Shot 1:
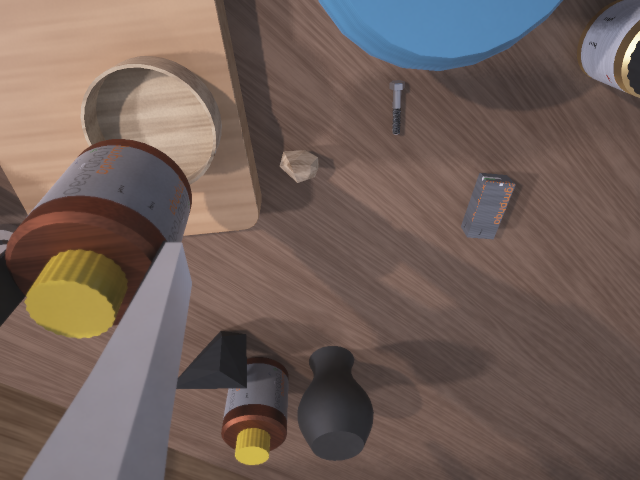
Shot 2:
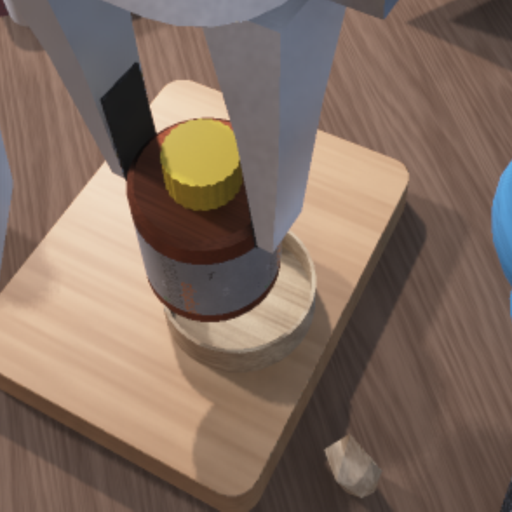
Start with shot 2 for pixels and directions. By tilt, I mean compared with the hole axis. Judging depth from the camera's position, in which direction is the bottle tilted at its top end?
Toward the camera's position

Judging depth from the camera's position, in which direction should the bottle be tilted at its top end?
Away from the camera's position

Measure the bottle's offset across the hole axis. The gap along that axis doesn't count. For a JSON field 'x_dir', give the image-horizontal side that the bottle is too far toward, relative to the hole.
left

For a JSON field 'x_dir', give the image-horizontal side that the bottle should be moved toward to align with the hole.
right

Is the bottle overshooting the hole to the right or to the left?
left

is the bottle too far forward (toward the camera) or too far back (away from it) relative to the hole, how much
too far forward, 8.9 mm

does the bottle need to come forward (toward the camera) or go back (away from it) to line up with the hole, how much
back, 8.9 mm
